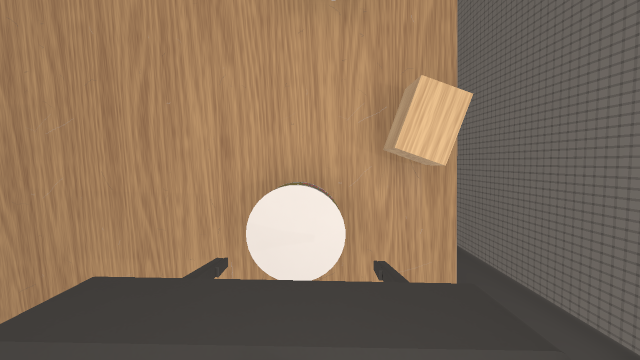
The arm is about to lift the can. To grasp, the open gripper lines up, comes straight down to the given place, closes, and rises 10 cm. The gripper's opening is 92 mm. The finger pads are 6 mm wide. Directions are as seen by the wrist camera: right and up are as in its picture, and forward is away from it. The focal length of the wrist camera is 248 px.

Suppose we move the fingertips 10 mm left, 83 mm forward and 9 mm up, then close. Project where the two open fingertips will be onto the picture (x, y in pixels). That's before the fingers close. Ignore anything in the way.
(249, 224) and (344, 226)

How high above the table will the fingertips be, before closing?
6 mm

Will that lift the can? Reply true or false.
true
